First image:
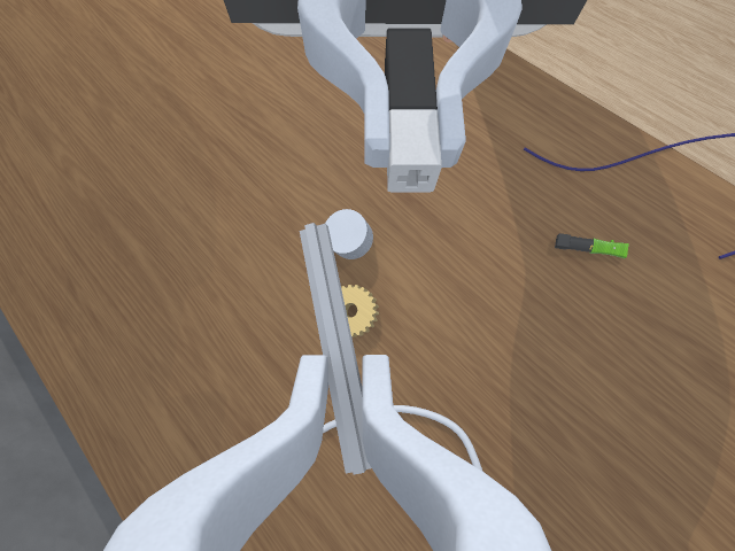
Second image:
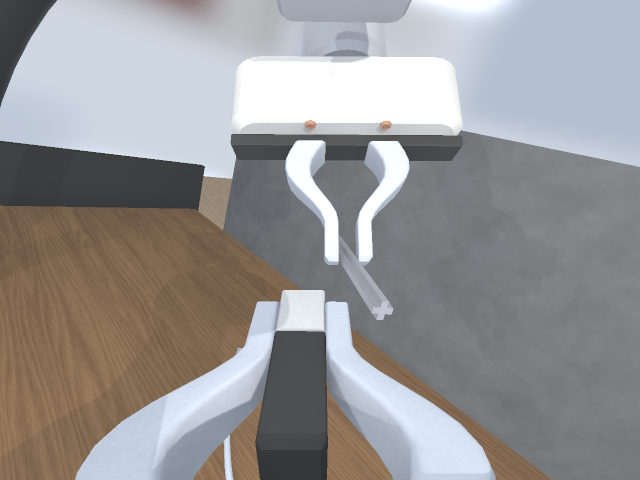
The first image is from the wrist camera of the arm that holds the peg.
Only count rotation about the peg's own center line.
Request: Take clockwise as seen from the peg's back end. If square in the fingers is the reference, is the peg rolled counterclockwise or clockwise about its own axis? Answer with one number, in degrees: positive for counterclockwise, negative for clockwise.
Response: 11.9
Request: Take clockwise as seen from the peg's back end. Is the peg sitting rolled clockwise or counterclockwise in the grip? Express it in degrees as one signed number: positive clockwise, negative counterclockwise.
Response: -11.9
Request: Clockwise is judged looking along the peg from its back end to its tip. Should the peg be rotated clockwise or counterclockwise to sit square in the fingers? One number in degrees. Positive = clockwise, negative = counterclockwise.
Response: 11.9
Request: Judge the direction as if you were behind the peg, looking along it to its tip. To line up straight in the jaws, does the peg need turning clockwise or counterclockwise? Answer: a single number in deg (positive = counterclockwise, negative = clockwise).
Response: -11.9
